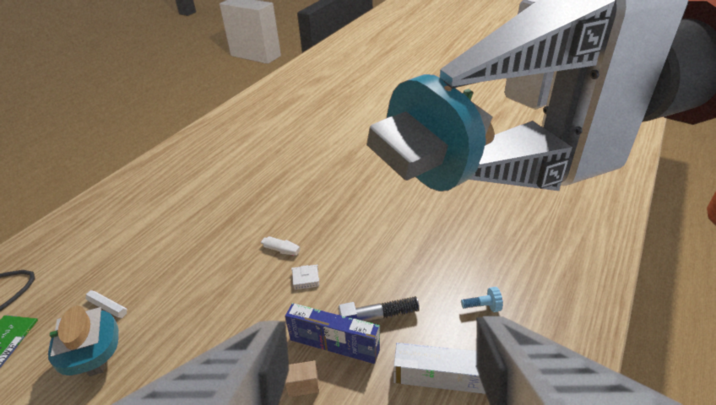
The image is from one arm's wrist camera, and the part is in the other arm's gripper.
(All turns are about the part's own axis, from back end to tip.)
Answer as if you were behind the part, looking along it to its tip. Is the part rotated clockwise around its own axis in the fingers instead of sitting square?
No
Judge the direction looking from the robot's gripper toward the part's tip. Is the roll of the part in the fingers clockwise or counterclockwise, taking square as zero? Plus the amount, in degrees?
Counterclockwise, 12 degrees
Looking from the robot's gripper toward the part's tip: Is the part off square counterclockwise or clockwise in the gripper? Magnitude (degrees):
Counterclockwise, 12 degrees
